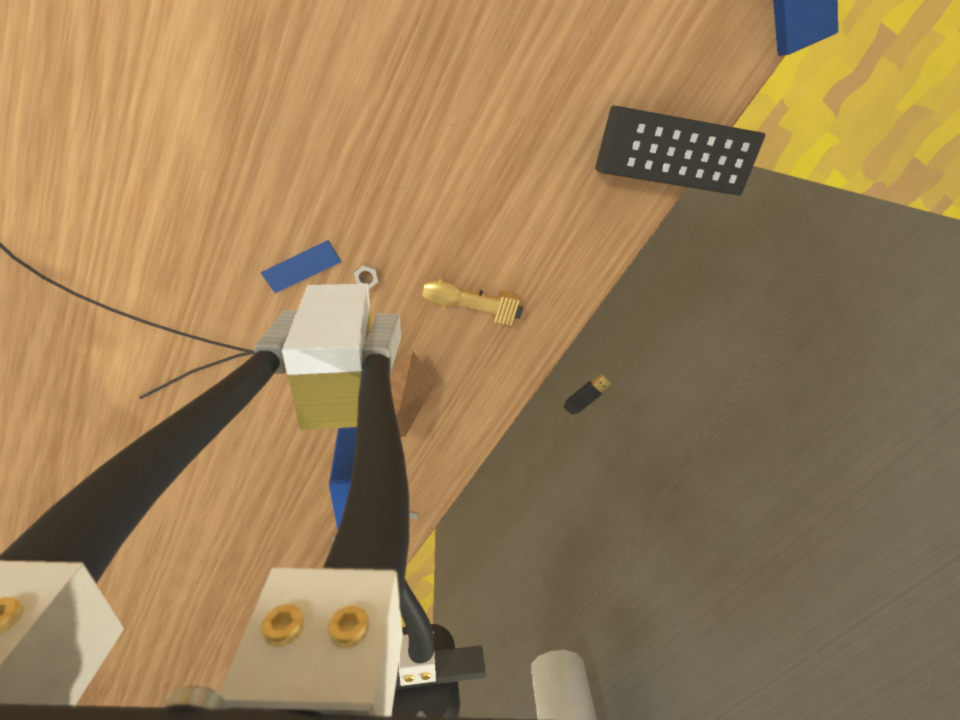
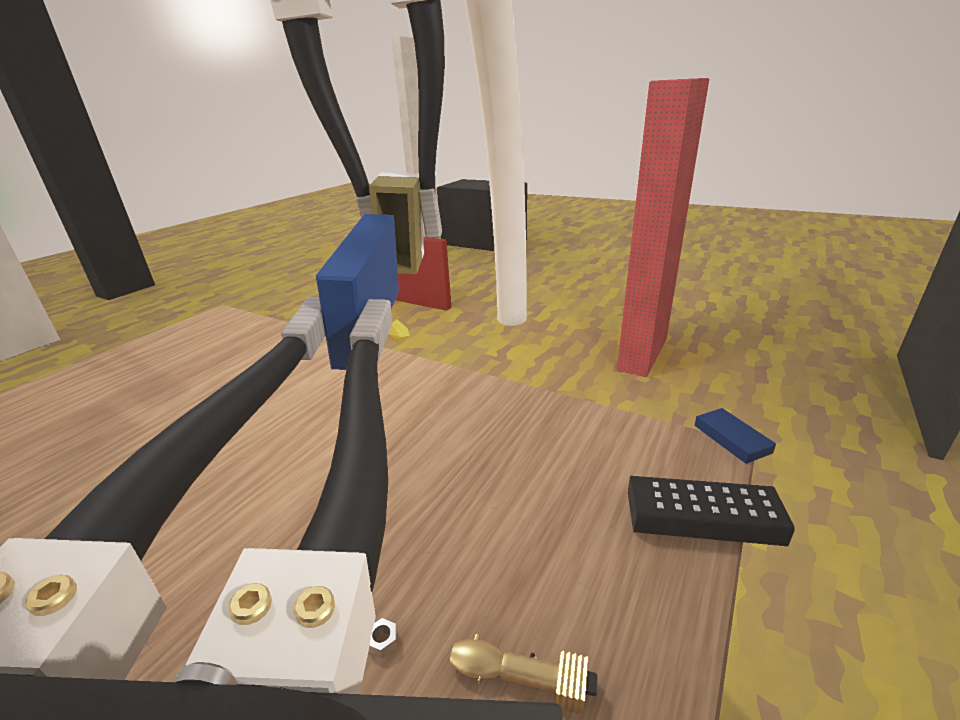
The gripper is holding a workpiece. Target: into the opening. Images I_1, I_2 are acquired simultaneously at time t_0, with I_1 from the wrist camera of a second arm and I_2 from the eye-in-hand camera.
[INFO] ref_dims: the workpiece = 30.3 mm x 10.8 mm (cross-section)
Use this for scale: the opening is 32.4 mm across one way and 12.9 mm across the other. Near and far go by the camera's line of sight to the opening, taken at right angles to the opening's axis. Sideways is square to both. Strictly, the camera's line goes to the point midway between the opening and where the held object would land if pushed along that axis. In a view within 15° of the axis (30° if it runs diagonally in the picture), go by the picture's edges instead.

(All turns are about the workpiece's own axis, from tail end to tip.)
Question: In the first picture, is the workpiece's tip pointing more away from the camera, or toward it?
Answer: toward

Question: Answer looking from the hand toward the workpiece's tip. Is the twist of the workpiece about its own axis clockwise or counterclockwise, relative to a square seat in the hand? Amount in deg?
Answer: 0 deg
